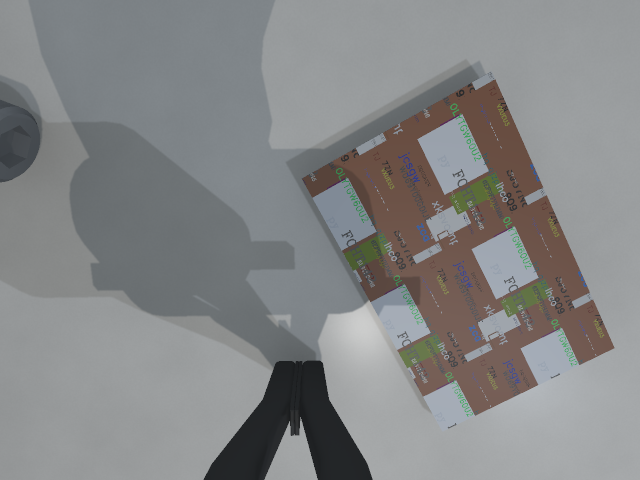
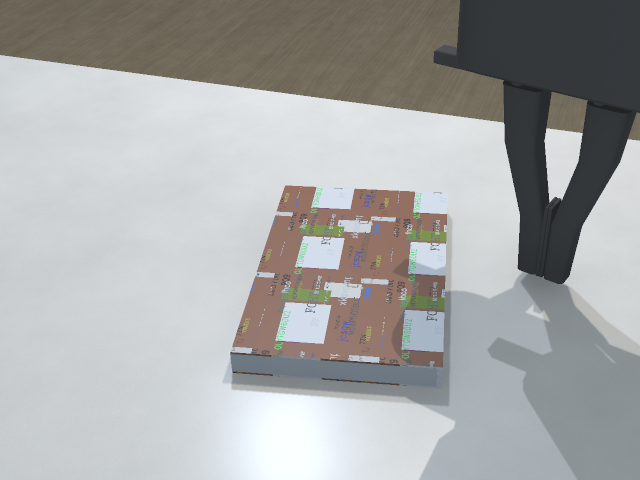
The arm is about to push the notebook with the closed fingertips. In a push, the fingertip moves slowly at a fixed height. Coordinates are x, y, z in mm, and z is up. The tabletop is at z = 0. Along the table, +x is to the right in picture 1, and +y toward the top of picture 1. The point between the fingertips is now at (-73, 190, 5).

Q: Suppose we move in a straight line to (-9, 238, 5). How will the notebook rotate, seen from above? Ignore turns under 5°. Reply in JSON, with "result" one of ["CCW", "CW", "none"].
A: {"result": "none"}

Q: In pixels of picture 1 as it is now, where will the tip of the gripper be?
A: (442, 272)
